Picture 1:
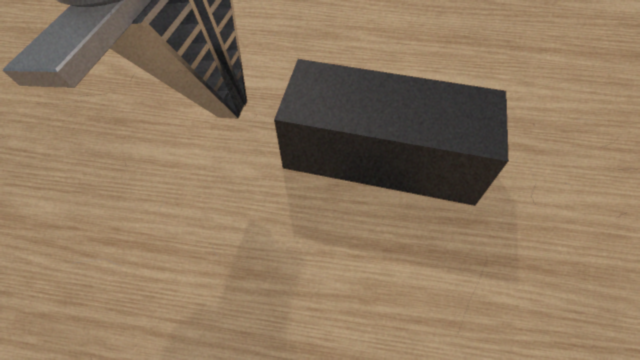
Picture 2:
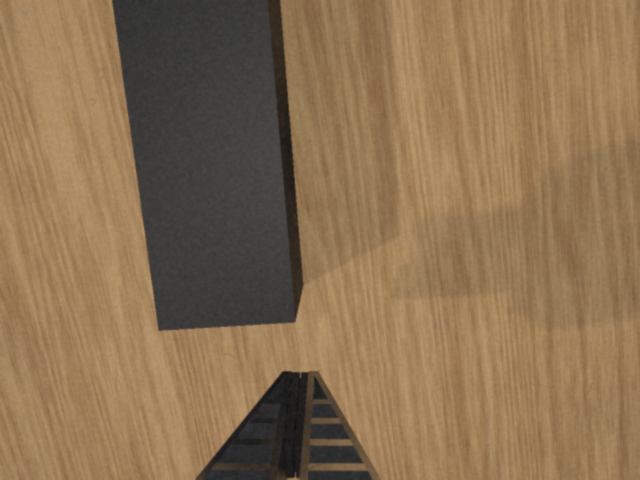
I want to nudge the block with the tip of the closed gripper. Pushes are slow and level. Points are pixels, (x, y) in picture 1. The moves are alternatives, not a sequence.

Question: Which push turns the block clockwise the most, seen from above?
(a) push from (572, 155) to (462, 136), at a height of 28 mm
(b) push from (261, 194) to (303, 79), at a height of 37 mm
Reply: (b)
